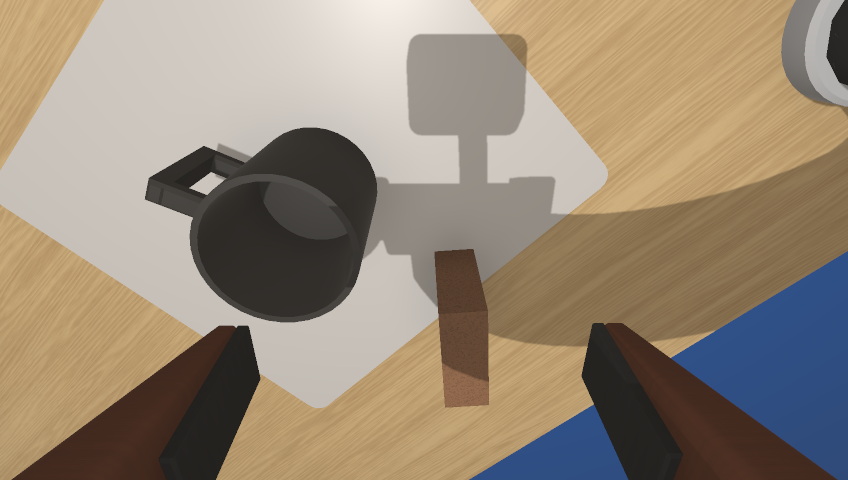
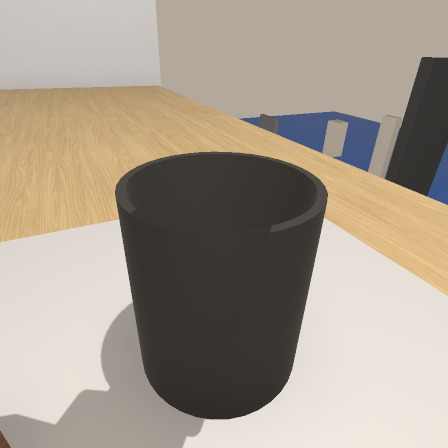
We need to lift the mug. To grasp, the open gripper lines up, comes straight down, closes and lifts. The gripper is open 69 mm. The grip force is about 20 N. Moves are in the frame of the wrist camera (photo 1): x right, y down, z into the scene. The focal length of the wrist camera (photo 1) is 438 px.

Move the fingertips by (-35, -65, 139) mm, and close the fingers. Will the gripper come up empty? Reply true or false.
true
